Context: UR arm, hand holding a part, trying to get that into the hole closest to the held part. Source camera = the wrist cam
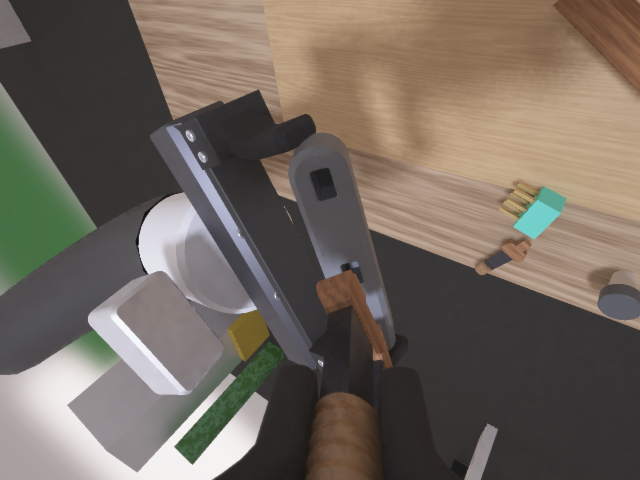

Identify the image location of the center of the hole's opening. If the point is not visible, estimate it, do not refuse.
(352,274)
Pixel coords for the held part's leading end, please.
(352,286)
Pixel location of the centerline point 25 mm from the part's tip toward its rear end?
(351,330)
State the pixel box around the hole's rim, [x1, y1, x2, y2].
[340, 261, 364, 287]
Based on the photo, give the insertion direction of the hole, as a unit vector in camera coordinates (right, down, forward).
[0.02, -0.54, 0.84]
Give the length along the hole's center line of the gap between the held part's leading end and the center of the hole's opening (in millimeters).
6 mm
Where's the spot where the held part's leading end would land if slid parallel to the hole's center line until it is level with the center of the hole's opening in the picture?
(352,274)
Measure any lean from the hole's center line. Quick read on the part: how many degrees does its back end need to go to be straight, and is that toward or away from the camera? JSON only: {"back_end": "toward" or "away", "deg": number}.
{"back_end": "away", "deg": 12}
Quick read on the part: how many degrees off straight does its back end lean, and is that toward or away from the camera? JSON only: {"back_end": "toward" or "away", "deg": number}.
{"back_end": "toward", "deg": 12}
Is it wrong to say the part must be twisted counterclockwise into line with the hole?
Yes
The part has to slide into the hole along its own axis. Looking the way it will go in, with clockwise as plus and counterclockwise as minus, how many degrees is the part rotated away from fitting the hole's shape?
-9°
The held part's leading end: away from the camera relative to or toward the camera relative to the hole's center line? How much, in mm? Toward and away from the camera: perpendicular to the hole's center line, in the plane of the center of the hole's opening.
0 mm
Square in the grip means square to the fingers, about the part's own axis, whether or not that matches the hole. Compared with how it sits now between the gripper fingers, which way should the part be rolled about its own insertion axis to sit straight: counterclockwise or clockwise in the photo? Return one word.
clockwise
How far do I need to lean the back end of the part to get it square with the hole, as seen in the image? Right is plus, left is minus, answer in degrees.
2°
